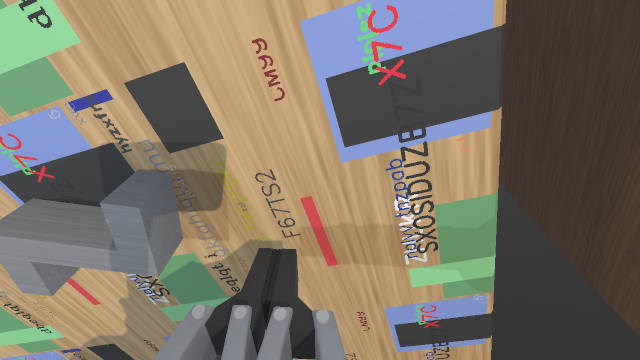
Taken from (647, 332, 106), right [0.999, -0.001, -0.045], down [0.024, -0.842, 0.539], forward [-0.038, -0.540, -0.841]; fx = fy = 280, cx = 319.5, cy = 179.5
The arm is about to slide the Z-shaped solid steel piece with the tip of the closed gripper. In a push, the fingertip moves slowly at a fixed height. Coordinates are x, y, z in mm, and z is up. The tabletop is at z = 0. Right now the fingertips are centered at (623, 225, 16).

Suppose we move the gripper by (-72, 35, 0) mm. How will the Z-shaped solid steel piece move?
It slides, and turns counterclockwise by about 25° (seen from above).

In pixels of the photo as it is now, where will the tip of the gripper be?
(103, 202)

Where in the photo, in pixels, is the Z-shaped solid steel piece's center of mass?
(93, 236)
